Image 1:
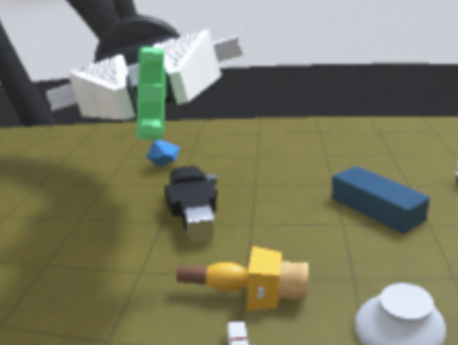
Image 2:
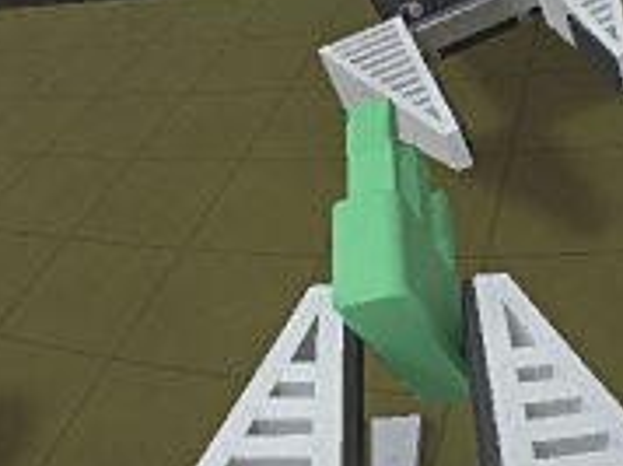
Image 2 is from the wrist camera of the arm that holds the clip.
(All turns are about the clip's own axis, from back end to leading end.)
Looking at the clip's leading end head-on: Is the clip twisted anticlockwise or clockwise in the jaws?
Clockwise
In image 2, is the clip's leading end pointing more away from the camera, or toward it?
Away
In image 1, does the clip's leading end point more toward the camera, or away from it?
Toward
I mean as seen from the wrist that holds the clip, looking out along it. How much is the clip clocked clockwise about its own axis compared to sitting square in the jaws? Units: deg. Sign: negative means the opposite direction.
-18
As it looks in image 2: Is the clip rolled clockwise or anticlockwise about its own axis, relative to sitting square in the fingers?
Anticlockwise
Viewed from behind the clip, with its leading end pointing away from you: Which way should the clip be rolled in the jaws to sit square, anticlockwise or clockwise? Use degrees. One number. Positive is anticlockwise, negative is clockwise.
-18
